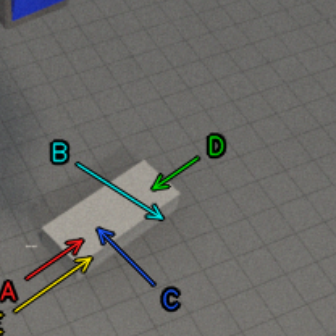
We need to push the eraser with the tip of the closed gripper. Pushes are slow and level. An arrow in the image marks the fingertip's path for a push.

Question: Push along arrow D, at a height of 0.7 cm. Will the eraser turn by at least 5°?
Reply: No.

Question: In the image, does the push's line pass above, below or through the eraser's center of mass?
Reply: Through it

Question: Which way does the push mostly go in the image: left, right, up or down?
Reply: left

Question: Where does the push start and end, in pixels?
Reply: From (197, 158) to (153, 188)
